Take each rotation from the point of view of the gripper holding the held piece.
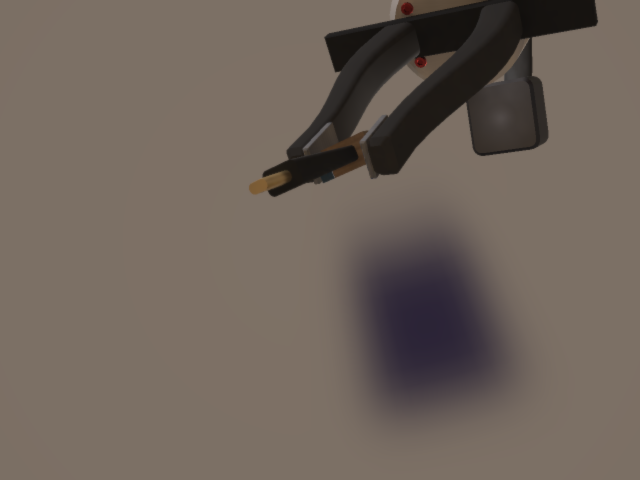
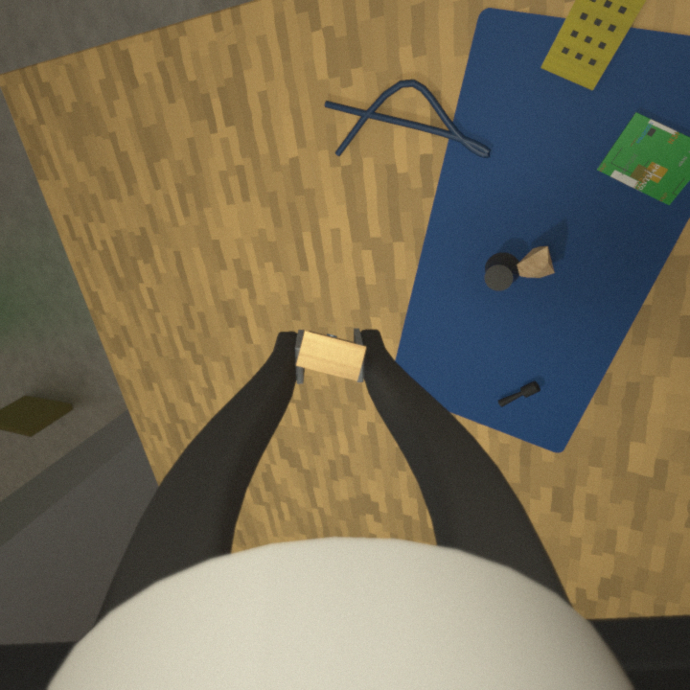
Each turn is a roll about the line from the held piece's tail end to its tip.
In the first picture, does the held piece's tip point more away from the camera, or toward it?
toward

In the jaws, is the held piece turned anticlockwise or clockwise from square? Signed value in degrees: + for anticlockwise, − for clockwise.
-15.9
